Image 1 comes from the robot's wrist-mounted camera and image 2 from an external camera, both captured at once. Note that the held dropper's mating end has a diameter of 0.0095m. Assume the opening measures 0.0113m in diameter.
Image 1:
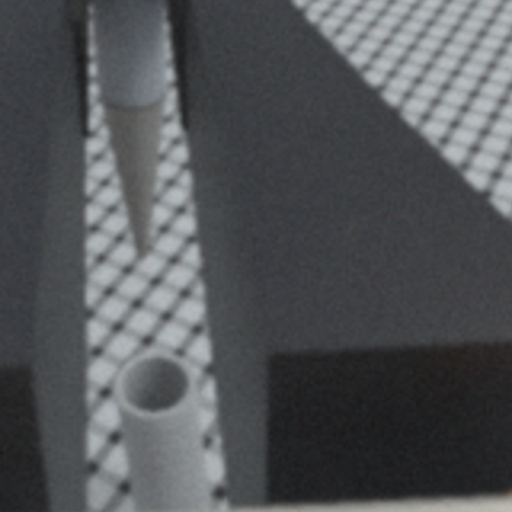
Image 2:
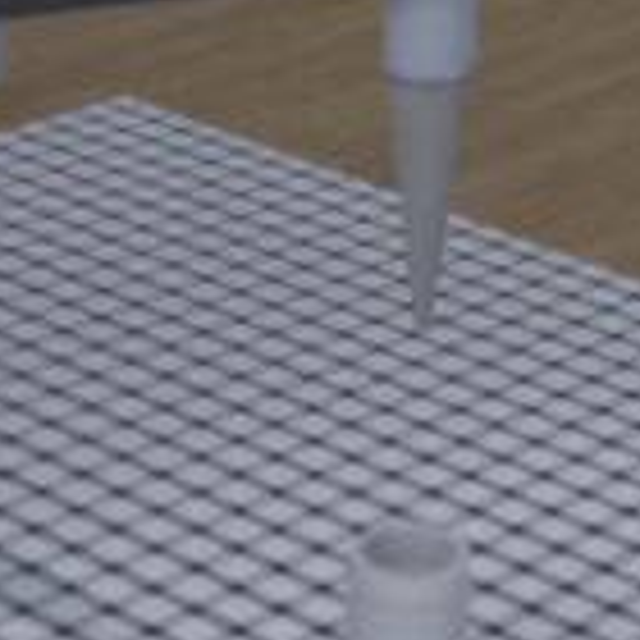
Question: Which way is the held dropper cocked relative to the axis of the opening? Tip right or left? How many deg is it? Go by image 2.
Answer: Right, 1.4 degrees
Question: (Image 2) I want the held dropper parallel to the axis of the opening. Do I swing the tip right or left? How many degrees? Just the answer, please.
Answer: Left, 1.4 degrees
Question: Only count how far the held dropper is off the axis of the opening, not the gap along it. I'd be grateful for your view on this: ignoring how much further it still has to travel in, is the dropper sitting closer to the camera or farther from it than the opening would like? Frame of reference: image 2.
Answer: closer
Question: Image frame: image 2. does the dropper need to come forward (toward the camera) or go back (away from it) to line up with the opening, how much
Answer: back, 0.9 mm
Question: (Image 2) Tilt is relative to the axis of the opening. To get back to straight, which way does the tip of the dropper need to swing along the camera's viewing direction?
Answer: Toward the camera
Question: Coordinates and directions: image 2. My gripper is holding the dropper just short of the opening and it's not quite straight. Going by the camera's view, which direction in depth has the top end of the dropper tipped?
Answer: Toward the camera
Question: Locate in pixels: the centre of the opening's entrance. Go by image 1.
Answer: (155, 383)
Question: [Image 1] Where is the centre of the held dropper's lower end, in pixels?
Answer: (142, 254)
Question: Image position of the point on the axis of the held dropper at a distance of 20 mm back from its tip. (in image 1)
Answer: (136, 151)
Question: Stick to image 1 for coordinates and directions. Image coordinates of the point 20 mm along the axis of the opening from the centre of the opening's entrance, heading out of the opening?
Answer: (142, 295)
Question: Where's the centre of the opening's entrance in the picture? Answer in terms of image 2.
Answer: (410, 550)
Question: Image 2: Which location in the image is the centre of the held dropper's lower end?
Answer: (422, 324)
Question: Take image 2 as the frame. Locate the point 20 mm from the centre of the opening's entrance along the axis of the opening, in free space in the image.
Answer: (418, 390)
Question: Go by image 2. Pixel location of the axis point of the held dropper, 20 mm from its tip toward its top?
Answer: (426, 161)
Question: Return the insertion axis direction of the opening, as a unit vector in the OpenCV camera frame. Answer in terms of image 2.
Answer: [-0.06, 0.97, 0.23]
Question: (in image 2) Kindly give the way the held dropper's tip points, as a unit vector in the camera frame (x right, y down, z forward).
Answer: [-0.04, 0.96, 0.29]
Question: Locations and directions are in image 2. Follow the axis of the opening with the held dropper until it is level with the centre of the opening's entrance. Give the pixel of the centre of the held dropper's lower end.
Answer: (410, 554)
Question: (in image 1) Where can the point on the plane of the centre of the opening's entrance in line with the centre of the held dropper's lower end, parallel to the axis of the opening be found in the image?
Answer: (160, 382)
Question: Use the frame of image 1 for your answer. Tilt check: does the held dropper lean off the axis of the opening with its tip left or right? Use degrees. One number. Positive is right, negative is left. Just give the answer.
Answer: -3.3
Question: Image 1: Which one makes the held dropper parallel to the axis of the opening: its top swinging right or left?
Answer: Left
